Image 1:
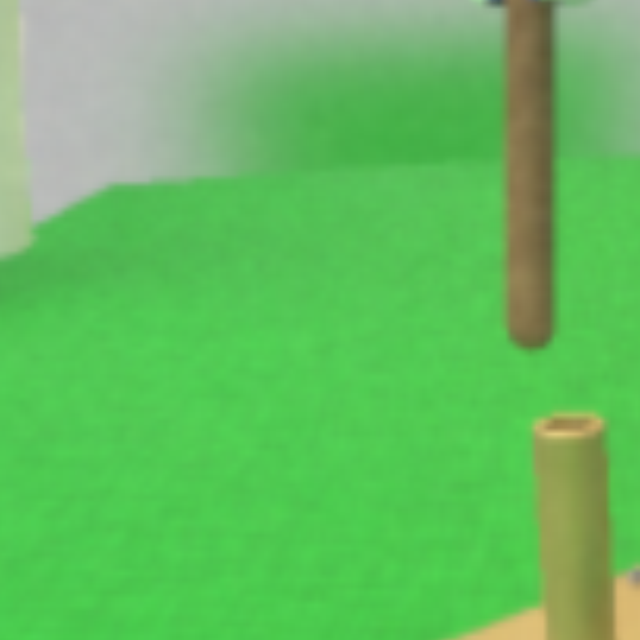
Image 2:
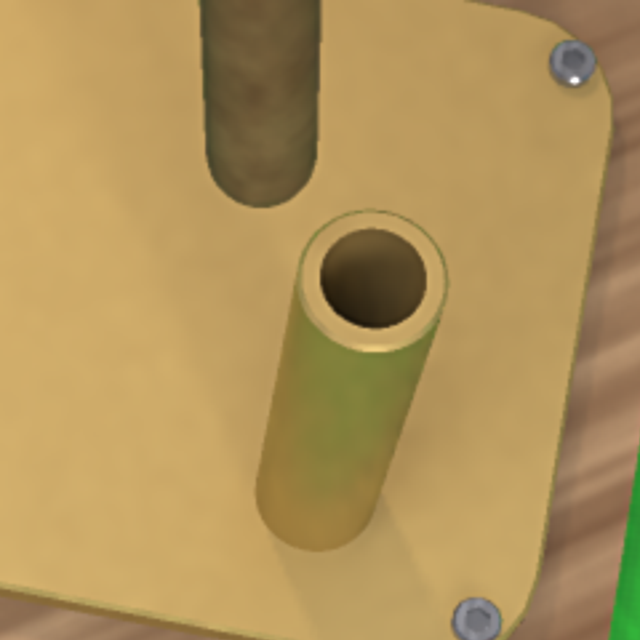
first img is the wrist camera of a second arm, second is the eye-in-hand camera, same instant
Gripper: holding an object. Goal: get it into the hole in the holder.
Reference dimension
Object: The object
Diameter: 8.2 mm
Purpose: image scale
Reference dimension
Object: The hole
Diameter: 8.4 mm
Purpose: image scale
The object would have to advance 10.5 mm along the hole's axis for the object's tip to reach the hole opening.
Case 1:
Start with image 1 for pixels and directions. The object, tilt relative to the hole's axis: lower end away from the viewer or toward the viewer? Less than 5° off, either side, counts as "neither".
toward

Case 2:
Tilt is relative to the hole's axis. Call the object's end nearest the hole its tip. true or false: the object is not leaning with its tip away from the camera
true

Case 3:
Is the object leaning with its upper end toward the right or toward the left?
Its upper end is leaning toward the right.

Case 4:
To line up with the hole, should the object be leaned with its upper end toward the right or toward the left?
Its upper end should be leaned toward the left.

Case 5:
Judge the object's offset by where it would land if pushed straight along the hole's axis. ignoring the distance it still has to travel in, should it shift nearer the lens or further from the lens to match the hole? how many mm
nearer the lens, 8.3 mm
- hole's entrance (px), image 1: (568, 424)
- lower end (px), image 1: (531, 350)
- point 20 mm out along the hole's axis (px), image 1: (562, 302)
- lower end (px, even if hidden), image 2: (261, 182)
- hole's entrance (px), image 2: (373, 278)
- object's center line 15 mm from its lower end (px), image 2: (260, 58)
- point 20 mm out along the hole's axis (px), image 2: (403, 165)
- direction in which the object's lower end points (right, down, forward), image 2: [0.02, 0.37, 0.93]
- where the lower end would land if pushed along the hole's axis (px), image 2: (253, 240)
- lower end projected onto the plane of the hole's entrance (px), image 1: (535, 412)

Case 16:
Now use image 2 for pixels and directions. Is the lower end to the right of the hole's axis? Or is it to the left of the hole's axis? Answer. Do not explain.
left

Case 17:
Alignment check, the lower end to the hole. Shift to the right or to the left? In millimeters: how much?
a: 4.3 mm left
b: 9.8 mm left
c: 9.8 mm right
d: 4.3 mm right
c
